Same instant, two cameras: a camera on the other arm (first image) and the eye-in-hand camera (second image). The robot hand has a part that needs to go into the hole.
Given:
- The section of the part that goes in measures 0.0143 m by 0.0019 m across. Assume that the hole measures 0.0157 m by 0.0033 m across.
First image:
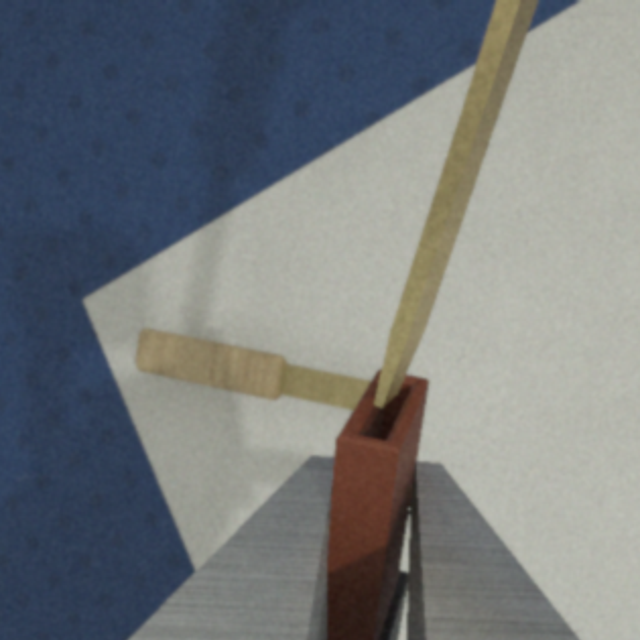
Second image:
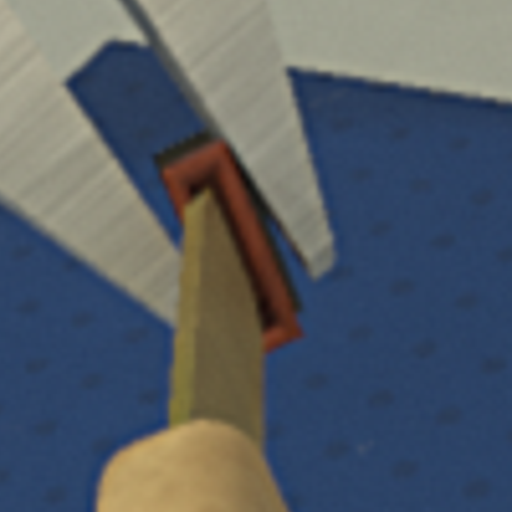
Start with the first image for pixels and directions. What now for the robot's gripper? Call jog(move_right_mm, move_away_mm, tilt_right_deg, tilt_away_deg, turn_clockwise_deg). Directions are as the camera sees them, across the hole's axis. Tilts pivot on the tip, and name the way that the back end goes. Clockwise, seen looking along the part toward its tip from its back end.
jog(0.2, 1.8, -12, -14, -1)
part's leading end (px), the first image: [386, 398]
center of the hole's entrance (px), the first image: [387, 404]
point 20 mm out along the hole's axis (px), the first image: [408, 226]
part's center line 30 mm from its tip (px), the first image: [481, 115]
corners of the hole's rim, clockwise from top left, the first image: [388, 375], [413, 380], [386, 437], [357, 431]
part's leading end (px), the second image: [226, 241]
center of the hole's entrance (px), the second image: [234, 257]
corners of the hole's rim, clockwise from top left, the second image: [187, 185], [216, 170], [280, 326], [252, 340]
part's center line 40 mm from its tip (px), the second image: [219, 436]
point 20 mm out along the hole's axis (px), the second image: [238, 274]
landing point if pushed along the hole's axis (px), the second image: [226, 240]
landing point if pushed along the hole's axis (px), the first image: [385, 410]
